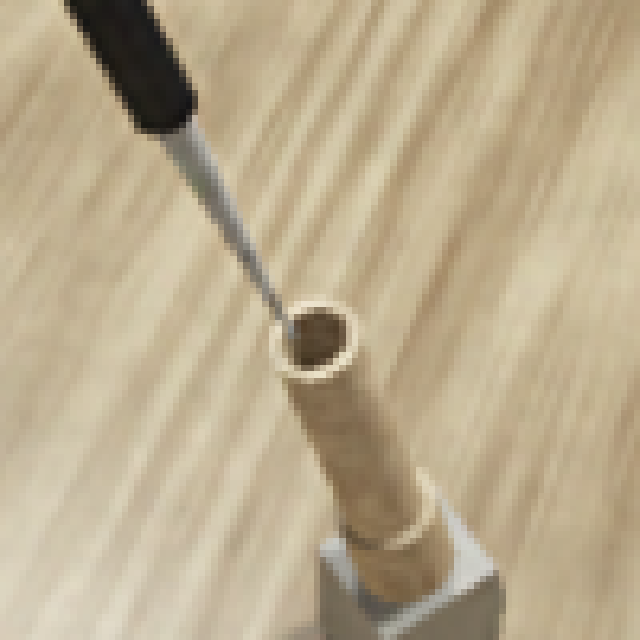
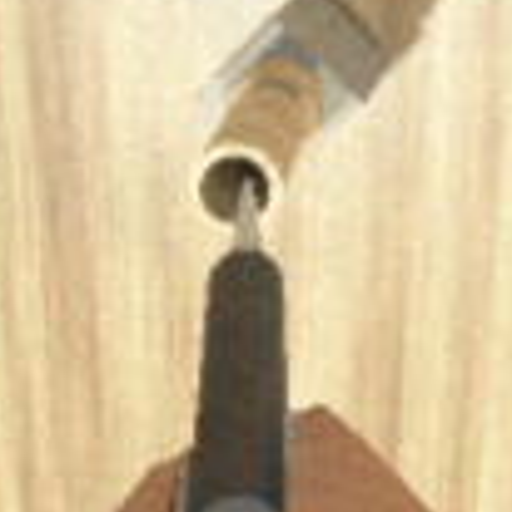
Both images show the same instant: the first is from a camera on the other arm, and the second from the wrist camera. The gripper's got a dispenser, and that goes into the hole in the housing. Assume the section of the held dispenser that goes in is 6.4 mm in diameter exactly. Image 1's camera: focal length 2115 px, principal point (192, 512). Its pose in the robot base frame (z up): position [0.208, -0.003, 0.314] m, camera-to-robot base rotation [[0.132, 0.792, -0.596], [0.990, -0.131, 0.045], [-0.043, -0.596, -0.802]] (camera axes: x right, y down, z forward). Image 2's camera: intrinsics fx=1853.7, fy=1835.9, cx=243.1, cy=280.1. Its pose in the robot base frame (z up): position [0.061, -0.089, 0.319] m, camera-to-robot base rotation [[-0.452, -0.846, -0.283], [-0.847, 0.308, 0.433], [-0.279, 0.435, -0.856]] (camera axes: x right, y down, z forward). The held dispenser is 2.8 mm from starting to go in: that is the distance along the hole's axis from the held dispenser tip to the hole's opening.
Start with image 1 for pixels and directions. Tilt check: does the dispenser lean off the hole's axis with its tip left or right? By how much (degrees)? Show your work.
Tip at (292, 337)
50 mm back along its center line: (179, 133)
If it were straight, that would be at (207, 141)
The difference has a component of 23.4 px left
At about 7.29 px/mm, that's 23.4 / 7.29 = 3.2 mm
Its rear end leans asin(3.2 / 50) = 4° that way, so its tip points right
Final answer: 4° right
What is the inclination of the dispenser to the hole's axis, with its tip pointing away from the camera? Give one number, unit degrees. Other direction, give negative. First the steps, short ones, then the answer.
If it were straight, the dispenser would be seen about 36° from end-on
It's seen about 40° from end-on
Its rear end leans 40 - 36 = 4° away from the camera, so its tip points towards the camera
Final answer: -4
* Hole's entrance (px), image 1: (314, 338)
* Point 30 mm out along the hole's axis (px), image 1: (268, 228)
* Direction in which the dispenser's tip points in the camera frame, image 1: [0.35, 0.50, 0.79]
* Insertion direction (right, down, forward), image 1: [0.27, 0.47, 0.84]
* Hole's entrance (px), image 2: (234, 190)
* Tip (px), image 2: (248, 182)
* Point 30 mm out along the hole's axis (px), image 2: (212, 235)
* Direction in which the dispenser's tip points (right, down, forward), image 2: [0.01, -0.29, 0.96]
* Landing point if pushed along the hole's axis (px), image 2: (249, 179)
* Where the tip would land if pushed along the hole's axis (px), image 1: (297, 347)
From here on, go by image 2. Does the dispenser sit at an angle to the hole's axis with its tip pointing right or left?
Left
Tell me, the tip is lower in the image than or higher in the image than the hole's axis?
Higher
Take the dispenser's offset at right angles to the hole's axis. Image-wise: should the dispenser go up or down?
Down
